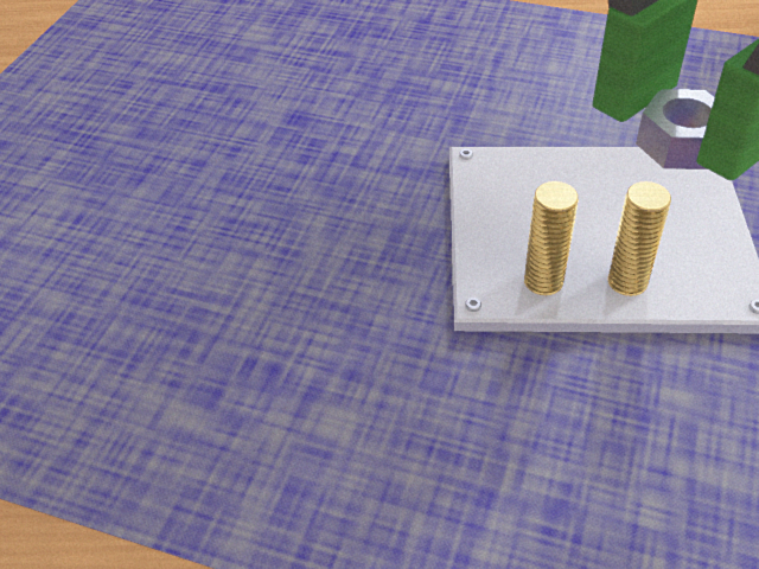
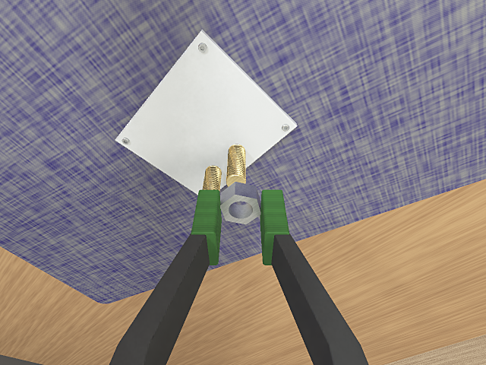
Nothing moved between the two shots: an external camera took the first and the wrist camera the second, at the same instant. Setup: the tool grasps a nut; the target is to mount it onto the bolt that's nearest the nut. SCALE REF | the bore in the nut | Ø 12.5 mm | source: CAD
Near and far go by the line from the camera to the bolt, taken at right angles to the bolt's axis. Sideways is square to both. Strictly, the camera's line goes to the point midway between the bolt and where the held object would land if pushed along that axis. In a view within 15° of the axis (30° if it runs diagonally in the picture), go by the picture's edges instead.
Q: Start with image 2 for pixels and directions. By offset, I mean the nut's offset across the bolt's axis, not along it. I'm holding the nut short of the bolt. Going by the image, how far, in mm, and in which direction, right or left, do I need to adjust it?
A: 2.9 mm, left
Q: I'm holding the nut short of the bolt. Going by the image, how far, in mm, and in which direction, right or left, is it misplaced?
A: 2.9 mm, right
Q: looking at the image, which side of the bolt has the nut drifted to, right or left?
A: right
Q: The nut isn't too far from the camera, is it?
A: No, it isn't.
